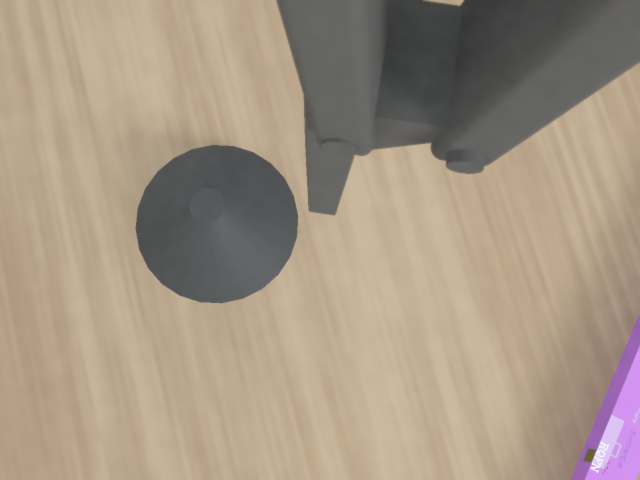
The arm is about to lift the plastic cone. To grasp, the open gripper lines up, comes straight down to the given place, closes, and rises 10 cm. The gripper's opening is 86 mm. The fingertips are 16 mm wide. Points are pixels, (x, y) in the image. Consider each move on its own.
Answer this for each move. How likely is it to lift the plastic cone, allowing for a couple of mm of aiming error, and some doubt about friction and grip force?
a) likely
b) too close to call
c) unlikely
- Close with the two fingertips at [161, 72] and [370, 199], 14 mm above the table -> c
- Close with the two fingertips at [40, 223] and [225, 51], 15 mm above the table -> c
